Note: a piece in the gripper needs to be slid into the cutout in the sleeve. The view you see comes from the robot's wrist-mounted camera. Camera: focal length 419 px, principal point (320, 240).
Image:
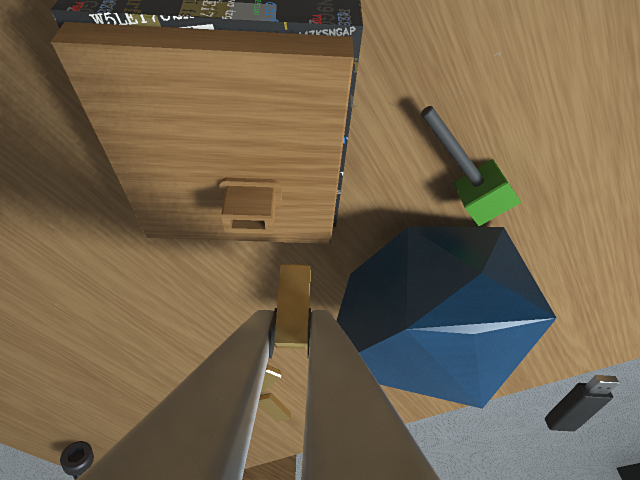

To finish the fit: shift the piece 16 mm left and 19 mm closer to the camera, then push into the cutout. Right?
Not yet. Tilt the piece's back end 5 degrees closer to the camera, pivoting on its leading end. Twist it 3 degrees clockwise, as seen from its back end. Then make that move, and guide it straight in.
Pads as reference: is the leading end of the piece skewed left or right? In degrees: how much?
Right, 1 degree
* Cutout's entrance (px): (247, 224)
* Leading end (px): (295, 266)
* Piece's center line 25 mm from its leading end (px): (291, 339)
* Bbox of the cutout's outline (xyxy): [229, 219, 265, 229]
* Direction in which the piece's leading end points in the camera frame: [0.02, -0.86, 0.51]
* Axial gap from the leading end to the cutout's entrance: 2 mm
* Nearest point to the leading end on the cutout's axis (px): (247, 229)
